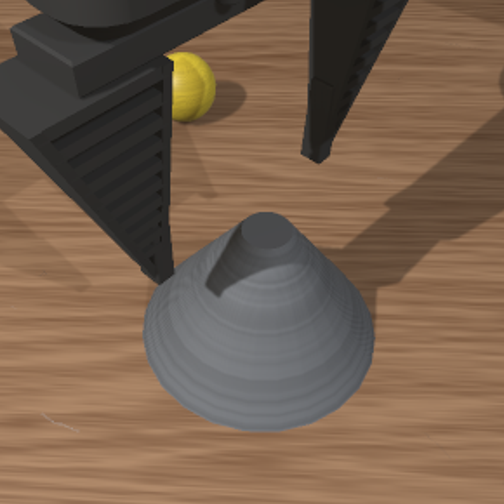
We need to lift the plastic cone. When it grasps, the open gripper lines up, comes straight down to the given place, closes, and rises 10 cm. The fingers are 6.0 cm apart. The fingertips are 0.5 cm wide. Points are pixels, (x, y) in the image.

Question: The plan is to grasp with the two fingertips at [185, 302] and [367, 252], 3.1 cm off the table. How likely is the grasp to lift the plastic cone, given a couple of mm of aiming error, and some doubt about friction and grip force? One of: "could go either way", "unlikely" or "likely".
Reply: could go either way
